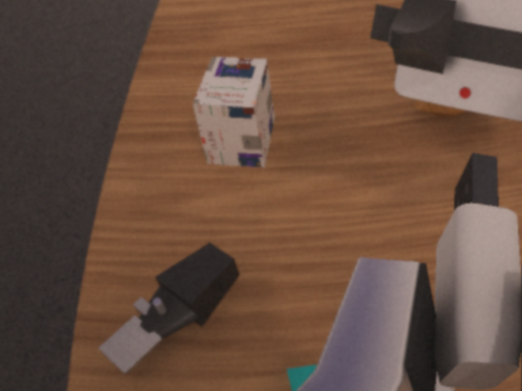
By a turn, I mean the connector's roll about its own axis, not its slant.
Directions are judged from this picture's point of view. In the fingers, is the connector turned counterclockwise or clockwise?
clockwise
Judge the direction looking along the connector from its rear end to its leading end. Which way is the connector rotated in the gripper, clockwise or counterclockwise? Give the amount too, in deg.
clockwise, 19°
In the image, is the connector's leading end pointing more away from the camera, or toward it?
away
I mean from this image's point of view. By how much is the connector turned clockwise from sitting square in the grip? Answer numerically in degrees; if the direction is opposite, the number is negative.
19
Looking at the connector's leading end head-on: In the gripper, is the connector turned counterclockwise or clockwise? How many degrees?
counterclockwise, 19°
